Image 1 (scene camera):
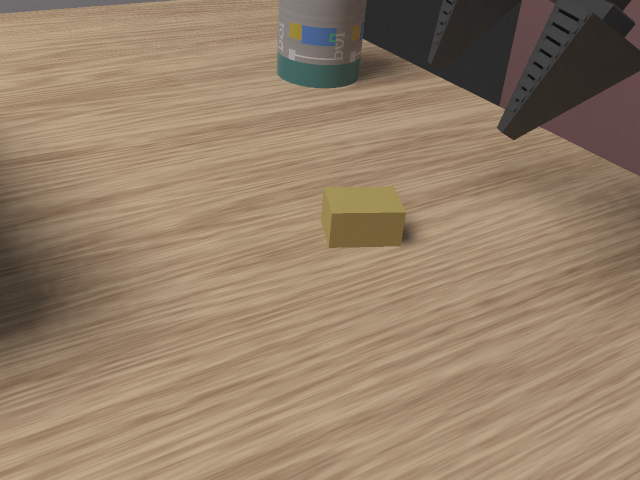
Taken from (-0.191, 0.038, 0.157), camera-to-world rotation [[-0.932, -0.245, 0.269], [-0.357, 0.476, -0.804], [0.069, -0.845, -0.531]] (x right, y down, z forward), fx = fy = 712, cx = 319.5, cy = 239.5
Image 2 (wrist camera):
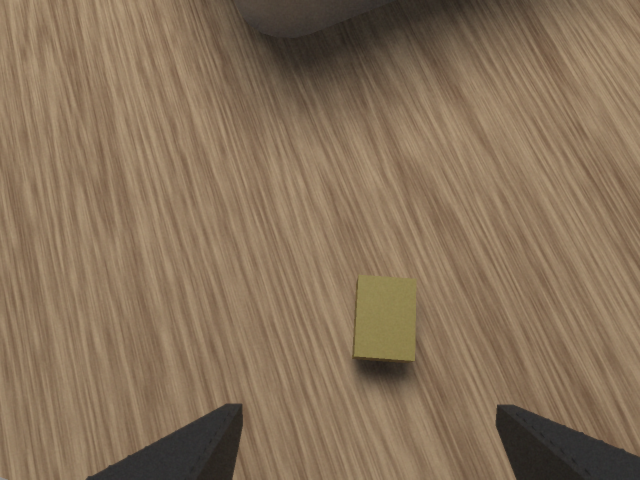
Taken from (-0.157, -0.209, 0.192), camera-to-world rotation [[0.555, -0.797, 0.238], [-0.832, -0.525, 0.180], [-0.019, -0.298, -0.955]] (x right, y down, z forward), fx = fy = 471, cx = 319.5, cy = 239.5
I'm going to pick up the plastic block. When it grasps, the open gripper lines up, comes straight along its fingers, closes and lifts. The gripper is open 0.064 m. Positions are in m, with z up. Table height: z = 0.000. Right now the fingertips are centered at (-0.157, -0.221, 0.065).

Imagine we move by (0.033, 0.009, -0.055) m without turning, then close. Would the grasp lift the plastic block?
Yes
